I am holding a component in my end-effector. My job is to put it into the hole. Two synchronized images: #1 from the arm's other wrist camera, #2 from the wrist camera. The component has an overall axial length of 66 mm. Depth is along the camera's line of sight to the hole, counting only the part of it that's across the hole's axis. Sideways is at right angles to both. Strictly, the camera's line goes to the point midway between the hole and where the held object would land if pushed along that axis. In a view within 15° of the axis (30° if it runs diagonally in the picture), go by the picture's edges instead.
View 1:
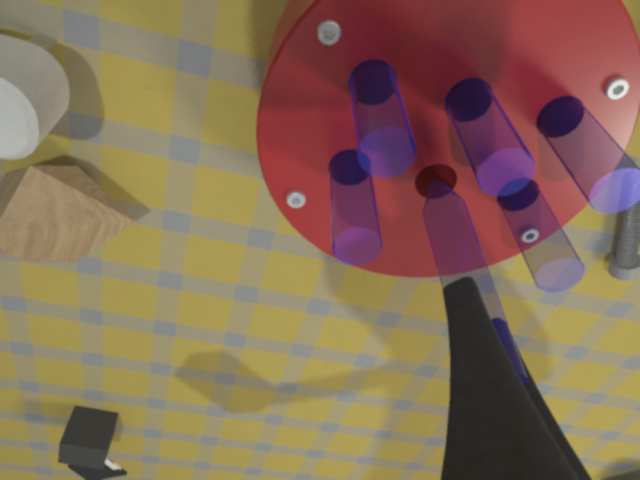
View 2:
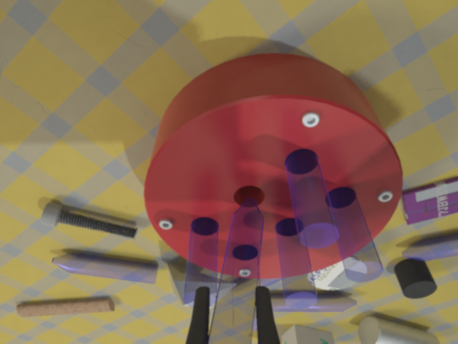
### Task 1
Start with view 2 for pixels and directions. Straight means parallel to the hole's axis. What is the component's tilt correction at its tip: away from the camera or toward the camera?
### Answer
The tip needs 3° toward the camera.
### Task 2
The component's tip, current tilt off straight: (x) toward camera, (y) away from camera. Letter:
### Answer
y
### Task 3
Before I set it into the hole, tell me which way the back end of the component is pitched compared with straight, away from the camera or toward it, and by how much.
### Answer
Toward the camera by 3°
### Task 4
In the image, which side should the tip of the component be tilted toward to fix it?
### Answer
Left
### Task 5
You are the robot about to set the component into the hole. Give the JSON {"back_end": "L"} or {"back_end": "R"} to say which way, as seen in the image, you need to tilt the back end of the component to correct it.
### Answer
{"back_end": "R"}
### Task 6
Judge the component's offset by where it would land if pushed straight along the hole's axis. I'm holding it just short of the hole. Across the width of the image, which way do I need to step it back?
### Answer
To the left.
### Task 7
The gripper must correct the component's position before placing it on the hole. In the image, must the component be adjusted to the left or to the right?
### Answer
To the left
